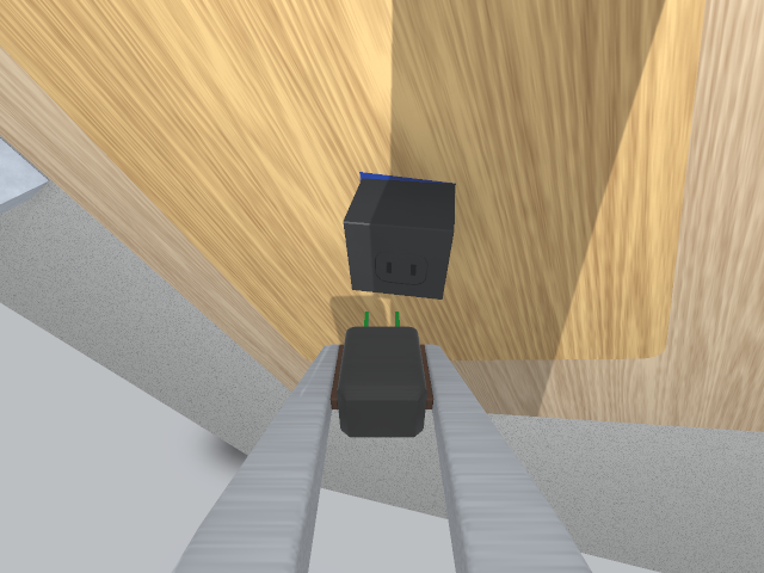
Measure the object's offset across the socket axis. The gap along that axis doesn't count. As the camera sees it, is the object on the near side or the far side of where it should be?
the near side

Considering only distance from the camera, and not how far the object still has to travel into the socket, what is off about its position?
It is too close to the camera

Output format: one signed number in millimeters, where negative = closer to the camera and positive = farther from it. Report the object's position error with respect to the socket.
-4.9

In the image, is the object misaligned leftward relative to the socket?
Yes

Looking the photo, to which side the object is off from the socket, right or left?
Left

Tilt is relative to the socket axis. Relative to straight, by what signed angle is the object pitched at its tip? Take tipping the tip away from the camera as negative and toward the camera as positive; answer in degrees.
-16°

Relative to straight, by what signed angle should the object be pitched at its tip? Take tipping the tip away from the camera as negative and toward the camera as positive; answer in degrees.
+16°

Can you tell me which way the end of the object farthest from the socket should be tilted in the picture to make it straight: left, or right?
Left
